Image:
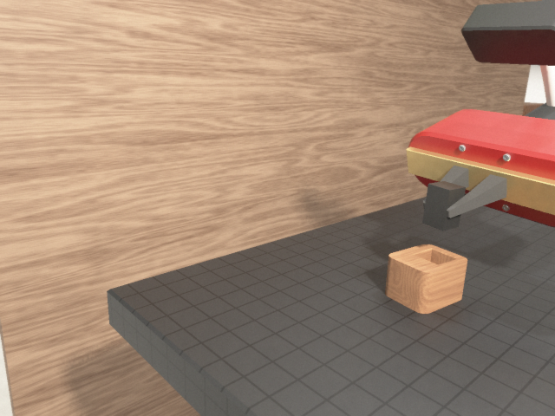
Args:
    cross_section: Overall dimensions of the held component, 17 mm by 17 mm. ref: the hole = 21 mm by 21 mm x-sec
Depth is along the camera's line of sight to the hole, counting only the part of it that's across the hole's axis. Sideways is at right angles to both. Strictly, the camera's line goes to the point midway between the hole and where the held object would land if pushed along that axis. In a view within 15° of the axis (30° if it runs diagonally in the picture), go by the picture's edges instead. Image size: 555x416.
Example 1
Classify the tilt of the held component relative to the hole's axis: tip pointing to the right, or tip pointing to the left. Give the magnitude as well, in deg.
1.8° left
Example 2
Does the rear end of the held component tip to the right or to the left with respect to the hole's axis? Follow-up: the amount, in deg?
1.8° right
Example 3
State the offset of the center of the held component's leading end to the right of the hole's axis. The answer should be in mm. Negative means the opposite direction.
1
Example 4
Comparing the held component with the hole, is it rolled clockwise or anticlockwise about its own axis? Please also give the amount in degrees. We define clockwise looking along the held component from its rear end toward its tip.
0.0°
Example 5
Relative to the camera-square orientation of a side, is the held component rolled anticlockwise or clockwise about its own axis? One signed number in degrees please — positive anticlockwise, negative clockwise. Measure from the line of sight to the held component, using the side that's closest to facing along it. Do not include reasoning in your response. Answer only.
-34.0
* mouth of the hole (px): [435, 255]
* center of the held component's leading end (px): [440, 225]
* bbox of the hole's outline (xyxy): [413, 248, 457, 264]
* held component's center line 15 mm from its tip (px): [443, 204]
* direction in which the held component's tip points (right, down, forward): [-0.05, 0.95, 0.30]
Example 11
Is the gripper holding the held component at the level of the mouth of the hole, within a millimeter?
no
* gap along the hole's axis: 23 mm
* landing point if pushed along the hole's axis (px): [436, 256]
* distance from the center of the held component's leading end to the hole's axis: 1 mm
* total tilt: 2.1°
